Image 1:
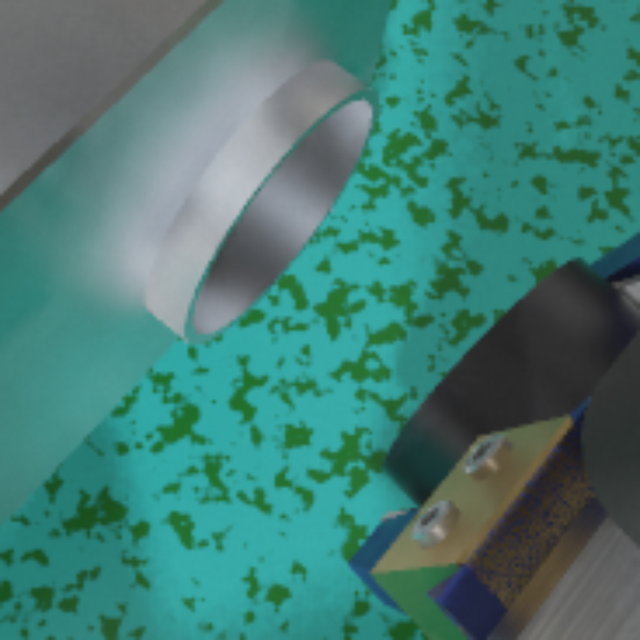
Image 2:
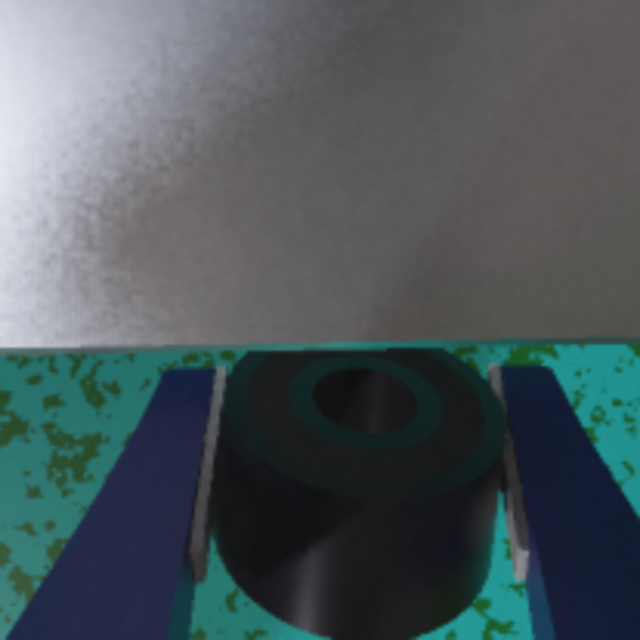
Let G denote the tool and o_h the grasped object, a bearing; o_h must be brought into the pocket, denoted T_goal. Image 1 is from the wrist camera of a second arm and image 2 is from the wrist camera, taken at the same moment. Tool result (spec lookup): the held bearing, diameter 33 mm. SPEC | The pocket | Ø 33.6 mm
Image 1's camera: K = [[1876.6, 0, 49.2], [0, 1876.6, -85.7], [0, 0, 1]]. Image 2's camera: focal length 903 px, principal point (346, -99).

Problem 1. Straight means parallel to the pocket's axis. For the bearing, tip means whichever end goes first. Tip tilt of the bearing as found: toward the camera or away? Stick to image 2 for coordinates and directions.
As found, the tip is tilted 2° toward the camera.
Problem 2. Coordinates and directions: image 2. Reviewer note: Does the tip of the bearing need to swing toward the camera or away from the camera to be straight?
The tip needs to swing 2° away from the camera.
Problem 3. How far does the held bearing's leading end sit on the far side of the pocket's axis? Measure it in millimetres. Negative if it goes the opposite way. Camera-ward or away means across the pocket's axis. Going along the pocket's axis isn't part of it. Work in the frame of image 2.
3.7
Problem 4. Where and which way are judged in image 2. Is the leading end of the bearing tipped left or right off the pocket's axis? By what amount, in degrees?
Right, 6°
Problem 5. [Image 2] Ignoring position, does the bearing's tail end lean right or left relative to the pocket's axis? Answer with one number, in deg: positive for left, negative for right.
6
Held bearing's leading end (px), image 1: (483, 365)
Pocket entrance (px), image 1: (284, 218)
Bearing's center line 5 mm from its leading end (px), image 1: (517, 397)
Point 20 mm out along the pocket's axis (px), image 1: (425, 324)
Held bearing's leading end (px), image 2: (365, 398)
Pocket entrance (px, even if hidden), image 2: (344, 179)
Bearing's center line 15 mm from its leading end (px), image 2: (352, 520)
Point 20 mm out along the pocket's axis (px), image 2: (346, 354)
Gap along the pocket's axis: 27.2 mm
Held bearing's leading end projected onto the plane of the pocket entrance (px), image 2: (362, 169)
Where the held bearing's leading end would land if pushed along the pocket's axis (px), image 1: (292, 221)
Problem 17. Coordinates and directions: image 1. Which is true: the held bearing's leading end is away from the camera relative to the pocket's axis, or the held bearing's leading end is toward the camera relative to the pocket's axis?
Away
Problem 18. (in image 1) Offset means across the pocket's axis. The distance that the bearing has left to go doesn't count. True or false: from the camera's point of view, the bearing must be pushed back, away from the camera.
False
